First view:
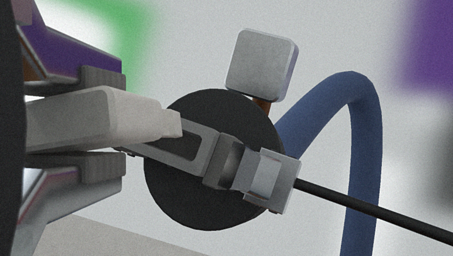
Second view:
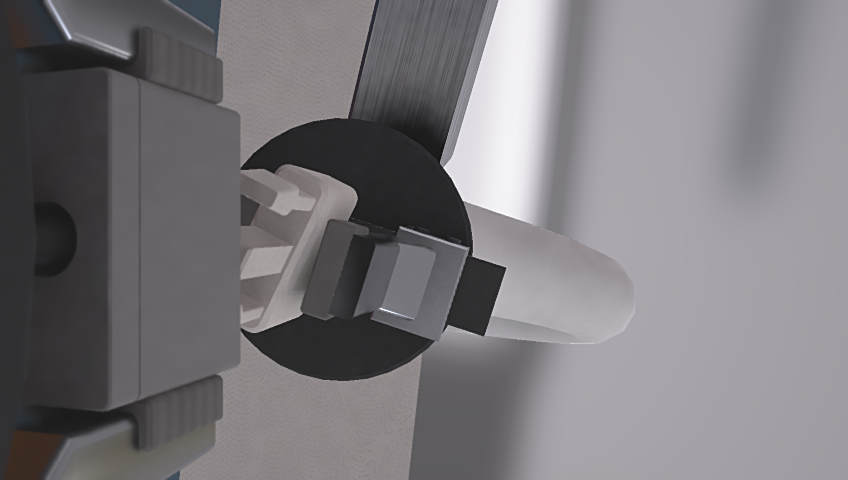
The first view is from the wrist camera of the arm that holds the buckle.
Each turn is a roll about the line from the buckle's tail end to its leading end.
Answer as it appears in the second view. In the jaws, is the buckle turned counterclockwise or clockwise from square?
Clockwise

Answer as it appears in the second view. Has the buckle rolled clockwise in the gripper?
Yes

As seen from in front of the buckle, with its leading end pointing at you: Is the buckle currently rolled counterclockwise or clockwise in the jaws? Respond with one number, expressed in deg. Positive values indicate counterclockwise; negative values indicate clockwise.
-9

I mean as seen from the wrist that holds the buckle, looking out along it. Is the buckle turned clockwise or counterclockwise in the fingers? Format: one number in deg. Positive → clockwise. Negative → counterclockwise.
-9
